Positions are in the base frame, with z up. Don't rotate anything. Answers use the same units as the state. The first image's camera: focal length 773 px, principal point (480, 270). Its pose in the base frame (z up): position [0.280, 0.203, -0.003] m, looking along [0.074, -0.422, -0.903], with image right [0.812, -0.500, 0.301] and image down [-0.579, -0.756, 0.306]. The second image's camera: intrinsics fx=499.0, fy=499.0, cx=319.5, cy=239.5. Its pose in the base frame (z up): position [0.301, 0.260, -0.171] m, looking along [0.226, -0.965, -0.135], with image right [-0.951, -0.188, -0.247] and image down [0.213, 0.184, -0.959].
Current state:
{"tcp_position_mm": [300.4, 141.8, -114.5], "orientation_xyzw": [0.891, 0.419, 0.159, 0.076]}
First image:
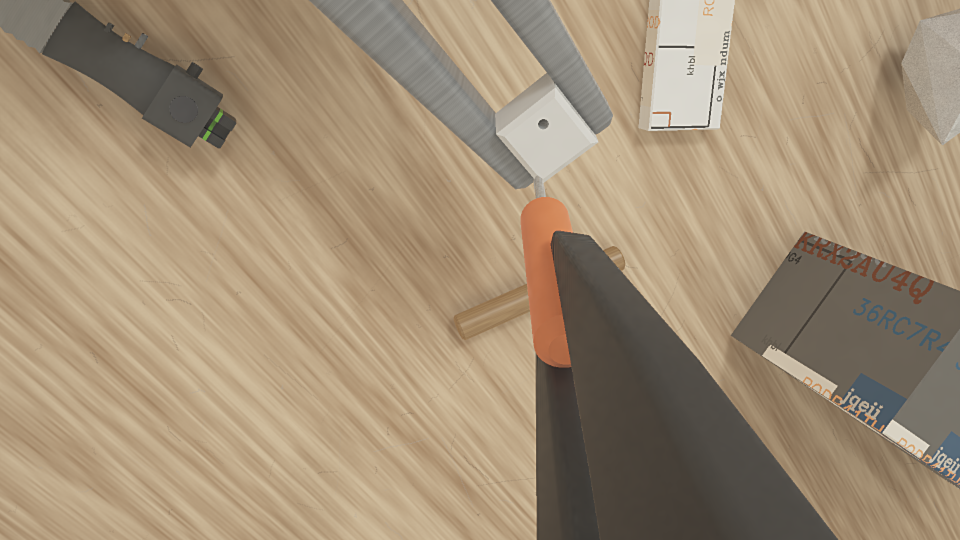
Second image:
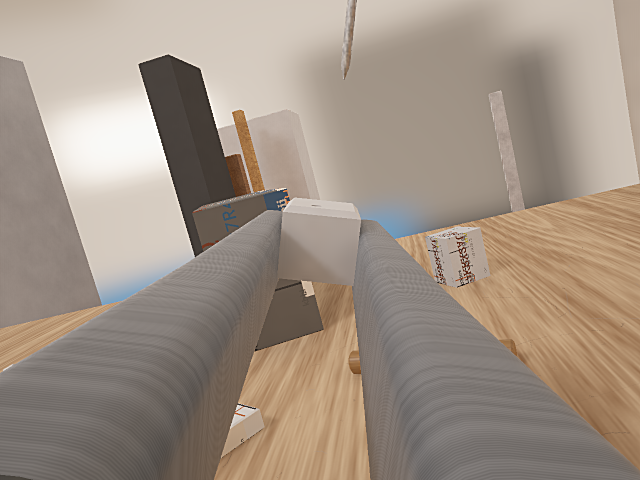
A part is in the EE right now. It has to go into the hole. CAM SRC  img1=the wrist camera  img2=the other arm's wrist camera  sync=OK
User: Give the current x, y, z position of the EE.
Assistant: [300.4, 141.8, -114.5]
